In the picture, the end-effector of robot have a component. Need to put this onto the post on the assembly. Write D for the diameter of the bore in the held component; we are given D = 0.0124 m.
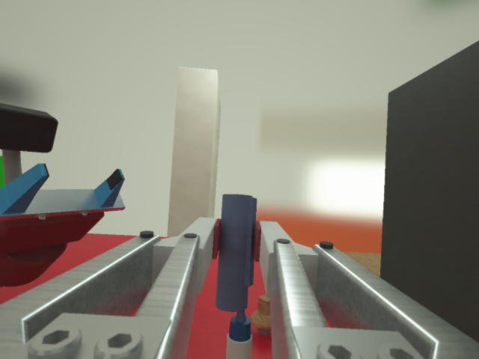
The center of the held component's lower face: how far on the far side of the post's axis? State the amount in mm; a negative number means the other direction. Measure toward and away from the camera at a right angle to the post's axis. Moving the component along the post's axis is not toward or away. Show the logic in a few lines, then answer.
Lower end at (231,306), post at (241,309)
Gap along the axis ≈ 1.8 mm
Pushed straight on, it lands at (231,310)
Its miss has a component of 1.0 px to the near side
Scale that way ≈ 0.93 px/mm
Offset = 1.0 / 0.93 = 1.1 mm
=> -1.1
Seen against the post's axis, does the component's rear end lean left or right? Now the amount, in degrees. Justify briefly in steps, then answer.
Lower end at (231,306)
50 mm back along its center line: (237,206)
If it were straight, that would be at (237,206)
The difference has a component of 0.5 px left
At about 1.93 px/mm, that's 0.5 / 1.93 = 0.3 mm
Its rear end leans asin(0.3 / 50) = 0° that way
=> 0°
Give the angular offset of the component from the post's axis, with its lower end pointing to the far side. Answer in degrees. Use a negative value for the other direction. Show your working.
If it were straight, the component would be seen about 66° from end-on
It's seen about 73° from end-on
Its rear end leans 73 - 66 = 7° to the far side, so its lower end points to the near side
=> -7
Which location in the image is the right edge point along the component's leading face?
(247,307)
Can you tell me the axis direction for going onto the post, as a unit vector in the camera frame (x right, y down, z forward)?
[-0.06, 1.00, -0.03]
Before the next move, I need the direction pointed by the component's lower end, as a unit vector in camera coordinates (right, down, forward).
[-0.05, 0.99, -0.15]
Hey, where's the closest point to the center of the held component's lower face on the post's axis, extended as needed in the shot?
(241,305)
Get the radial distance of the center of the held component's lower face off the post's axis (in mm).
5.3
